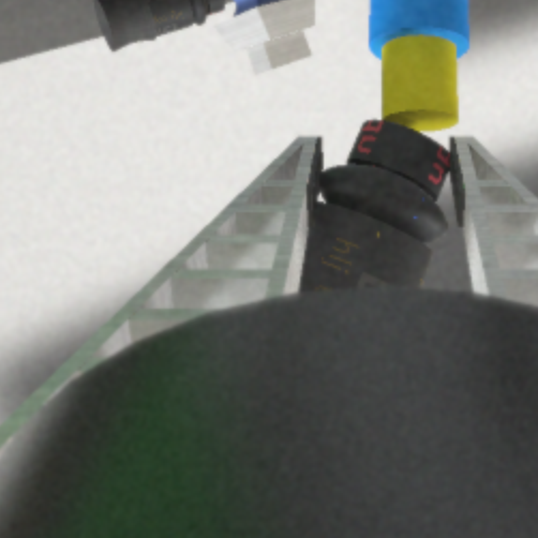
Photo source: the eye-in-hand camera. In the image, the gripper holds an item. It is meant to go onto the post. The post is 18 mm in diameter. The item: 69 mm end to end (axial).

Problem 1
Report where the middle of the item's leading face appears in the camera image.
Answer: (407, 141)

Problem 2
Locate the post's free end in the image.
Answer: (420, 121)

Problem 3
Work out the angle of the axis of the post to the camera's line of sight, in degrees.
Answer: 73.1°

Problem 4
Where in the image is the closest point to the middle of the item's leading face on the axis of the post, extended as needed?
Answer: (420, 141)

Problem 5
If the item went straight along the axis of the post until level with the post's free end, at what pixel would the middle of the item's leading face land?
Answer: (407, 121)

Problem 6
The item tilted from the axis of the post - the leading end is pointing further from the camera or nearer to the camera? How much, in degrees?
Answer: further, 2.1°

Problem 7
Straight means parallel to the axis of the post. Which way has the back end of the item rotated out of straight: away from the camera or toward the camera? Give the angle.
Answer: Toward the camera, 2.1°

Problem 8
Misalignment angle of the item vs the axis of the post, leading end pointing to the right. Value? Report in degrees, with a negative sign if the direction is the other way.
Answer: 21.8

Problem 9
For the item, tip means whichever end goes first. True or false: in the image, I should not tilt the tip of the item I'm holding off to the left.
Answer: False
